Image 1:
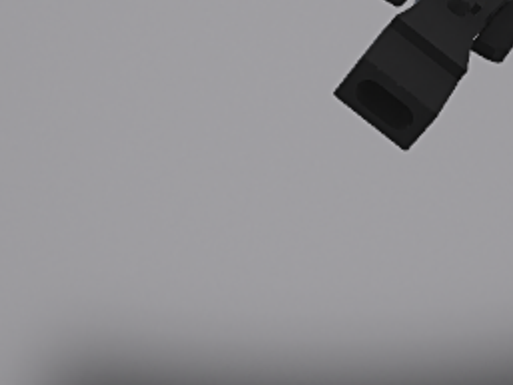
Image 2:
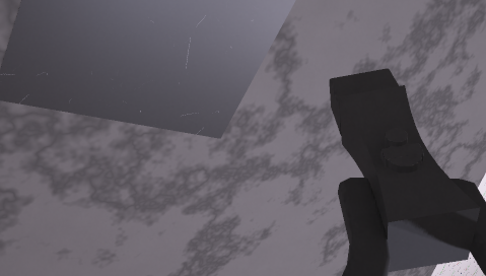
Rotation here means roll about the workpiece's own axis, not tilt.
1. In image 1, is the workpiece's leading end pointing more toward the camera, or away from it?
toward

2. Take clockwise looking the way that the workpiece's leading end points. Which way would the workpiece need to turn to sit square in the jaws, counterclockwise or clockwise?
clockwise
